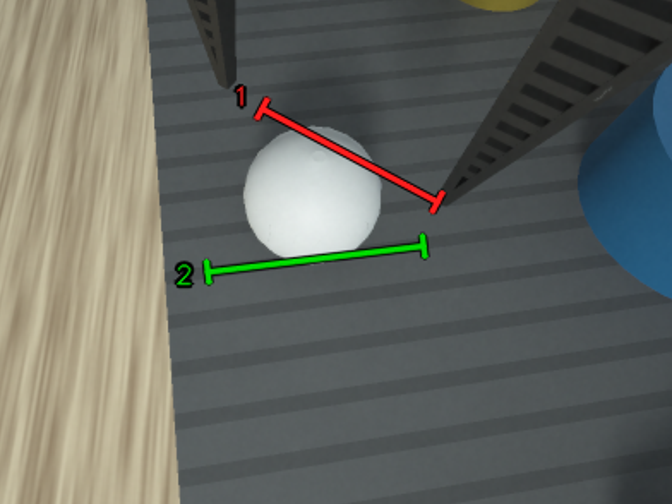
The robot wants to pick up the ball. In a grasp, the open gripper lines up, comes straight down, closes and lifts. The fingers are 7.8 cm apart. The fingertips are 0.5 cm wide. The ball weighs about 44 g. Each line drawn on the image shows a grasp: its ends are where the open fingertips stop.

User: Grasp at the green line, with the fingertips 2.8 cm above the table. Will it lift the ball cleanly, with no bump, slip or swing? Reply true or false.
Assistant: false
